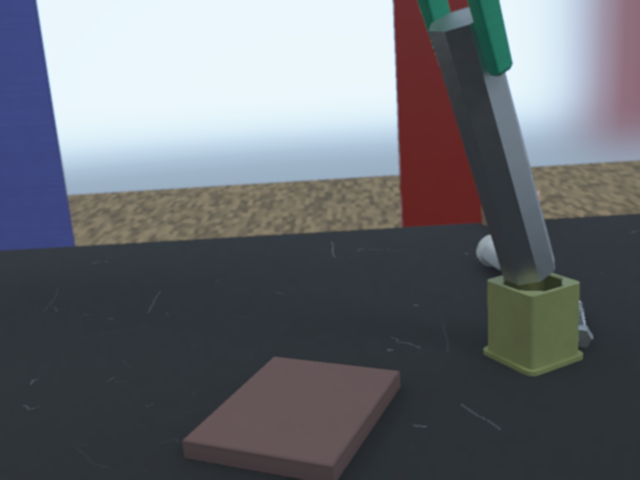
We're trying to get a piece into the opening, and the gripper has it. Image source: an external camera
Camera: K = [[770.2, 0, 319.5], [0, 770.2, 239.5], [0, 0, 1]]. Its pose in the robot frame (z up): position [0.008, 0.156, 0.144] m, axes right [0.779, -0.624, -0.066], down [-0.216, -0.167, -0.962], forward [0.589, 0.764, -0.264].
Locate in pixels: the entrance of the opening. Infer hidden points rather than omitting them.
[532, 281]
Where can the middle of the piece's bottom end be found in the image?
[528, 268]
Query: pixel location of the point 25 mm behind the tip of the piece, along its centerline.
[515, 220]
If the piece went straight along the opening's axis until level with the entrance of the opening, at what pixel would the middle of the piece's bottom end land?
[528, 281]
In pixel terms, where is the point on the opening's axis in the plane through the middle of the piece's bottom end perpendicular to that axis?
[532, 268]
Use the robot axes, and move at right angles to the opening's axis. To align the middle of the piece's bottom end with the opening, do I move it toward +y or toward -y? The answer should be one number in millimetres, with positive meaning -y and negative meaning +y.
1.4
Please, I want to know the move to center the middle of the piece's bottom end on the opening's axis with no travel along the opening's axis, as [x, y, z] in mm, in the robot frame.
[0.9, -1.4, 0.0]
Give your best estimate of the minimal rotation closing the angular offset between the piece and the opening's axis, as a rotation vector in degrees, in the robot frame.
[0, 21, 0]
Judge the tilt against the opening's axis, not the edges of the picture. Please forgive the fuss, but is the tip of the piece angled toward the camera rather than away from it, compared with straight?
No
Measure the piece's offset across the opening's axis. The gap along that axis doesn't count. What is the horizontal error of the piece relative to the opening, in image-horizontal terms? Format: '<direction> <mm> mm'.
left 1.6 mm
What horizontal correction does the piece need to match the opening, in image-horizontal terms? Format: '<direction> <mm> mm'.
right 1.6 mm
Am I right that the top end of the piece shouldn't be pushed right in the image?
No
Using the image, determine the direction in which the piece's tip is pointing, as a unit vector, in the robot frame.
[0.36, -0.01, -0.93]
